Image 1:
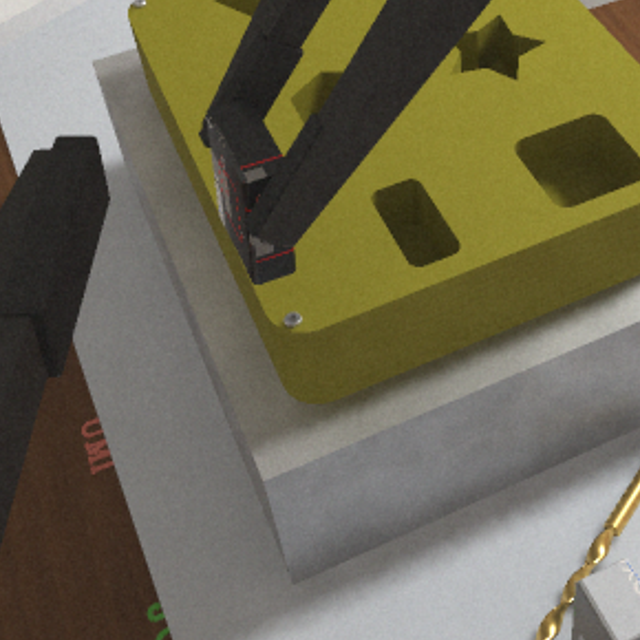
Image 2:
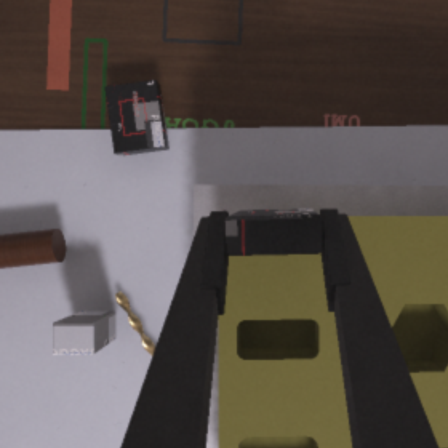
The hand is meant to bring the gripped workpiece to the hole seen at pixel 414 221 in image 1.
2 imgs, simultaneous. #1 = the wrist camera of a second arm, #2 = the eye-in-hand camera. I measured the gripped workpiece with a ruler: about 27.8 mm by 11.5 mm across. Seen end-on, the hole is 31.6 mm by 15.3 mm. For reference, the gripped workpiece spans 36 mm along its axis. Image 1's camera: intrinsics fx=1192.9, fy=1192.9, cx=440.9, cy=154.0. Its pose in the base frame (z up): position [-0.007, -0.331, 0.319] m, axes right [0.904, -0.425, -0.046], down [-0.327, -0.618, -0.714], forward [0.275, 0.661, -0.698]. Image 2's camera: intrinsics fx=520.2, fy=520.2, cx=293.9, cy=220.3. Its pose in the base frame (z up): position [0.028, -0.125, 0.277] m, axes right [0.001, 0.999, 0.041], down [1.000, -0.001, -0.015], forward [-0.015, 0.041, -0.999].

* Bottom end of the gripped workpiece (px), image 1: [257, 241]
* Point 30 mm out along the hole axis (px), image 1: [407, 142]
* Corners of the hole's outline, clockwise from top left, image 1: [367, 194], [416, 176], [464, 250], [412, 270]
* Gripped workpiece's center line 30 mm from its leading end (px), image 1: [248, 156]
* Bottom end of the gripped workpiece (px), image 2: [276, 225]
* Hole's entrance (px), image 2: [278, 339]
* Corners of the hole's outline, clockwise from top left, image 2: [236, 319], [319, 319], [319, 359], [236, 360]
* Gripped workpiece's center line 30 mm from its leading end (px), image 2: [274, 233]
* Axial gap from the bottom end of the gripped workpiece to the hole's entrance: 15.2 mm
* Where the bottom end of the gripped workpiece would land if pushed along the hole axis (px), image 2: [276, 225]
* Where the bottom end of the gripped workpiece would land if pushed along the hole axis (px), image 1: [265, 279]
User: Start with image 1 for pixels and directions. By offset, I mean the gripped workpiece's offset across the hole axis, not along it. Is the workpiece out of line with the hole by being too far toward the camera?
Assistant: Yes
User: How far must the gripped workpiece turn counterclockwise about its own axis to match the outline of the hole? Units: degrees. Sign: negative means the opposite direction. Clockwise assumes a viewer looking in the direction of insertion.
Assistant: -1
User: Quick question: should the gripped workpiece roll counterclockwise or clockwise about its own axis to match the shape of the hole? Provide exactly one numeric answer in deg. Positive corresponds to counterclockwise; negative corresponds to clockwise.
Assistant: -1
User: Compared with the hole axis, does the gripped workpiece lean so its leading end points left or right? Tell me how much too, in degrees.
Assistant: Left, 5°
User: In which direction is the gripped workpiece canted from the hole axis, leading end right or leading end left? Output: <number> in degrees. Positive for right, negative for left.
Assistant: -5
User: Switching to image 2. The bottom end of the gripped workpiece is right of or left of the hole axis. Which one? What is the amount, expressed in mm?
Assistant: Left, 0.8 mm
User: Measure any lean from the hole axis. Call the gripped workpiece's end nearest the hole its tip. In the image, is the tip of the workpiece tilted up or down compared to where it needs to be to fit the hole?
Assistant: up
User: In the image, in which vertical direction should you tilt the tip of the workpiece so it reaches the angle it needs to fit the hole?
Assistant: Down
